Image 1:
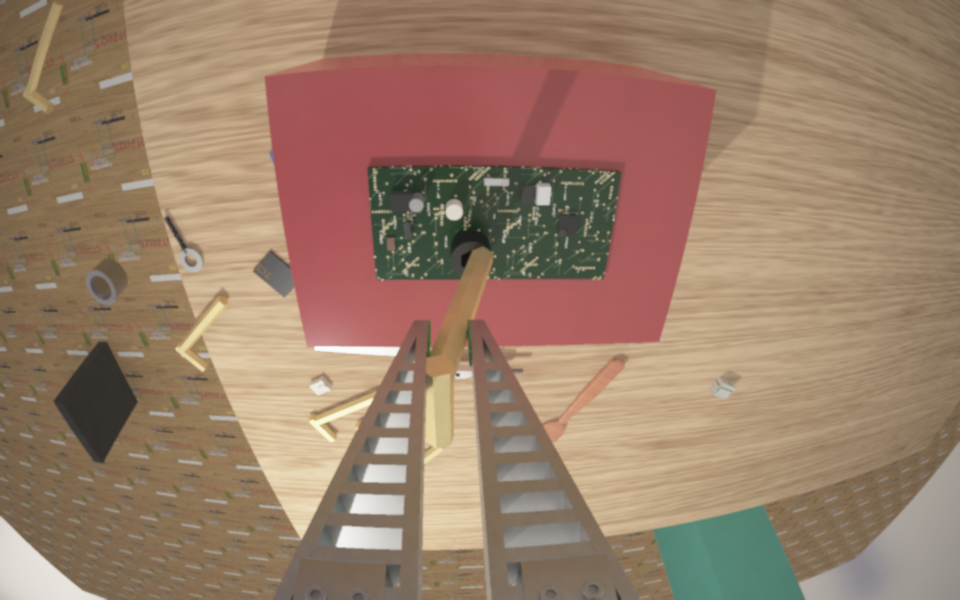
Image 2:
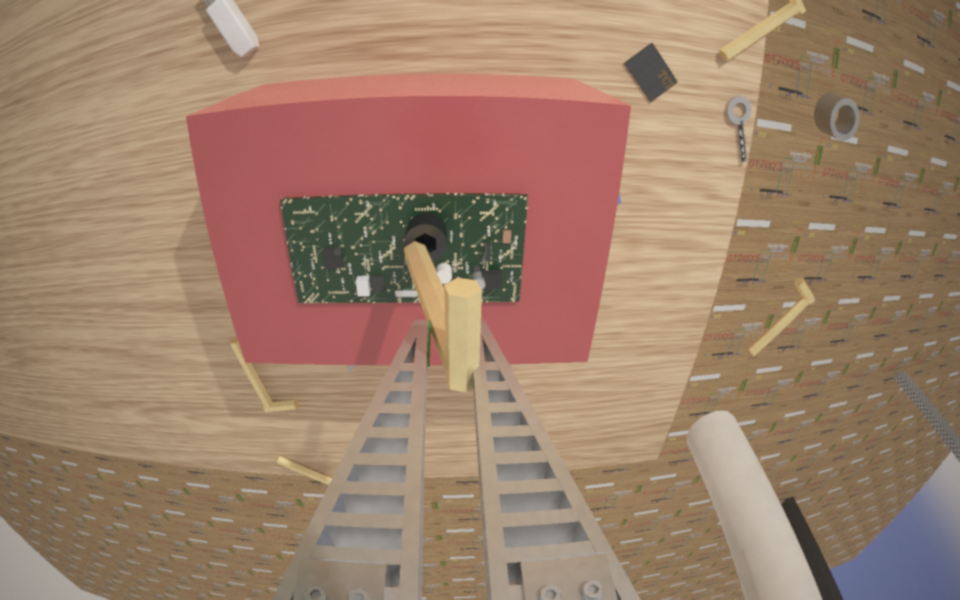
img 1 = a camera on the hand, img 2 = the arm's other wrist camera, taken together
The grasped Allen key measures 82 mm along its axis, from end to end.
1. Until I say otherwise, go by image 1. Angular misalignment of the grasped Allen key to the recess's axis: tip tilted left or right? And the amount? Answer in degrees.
Right, 13°

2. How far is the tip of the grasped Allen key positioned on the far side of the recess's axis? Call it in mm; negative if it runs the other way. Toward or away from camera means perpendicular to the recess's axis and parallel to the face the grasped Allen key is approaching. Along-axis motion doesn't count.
-2.2

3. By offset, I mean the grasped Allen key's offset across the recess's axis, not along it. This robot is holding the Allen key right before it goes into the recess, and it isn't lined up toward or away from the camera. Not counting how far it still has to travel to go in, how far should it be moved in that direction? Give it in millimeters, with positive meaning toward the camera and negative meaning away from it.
-2.2 mm

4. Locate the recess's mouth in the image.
(471, 260)

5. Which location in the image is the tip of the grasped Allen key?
(482, 256)

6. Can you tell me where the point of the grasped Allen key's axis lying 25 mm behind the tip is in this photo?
(471, 286)

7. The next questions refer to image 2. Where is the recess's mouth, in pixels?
(425, 244)

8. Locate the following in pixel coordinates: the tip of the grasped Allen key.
(414, 251)

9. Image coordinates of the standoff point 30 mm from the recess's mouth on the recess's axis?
(422, 280)

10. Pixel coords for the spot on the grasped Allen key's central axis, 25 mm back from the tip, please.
(425, 280)

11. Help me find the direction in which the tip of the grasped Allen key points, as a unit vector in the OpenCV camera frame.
[-0.28, -0.51, 0.81]

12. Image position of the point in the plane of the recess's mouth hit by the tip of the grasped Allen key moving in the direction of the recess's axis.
(414, 250)

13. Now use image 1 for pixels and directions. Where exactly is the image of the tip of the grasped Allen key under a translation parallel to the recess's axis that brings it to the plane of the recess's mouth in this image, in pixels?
(482, 254)
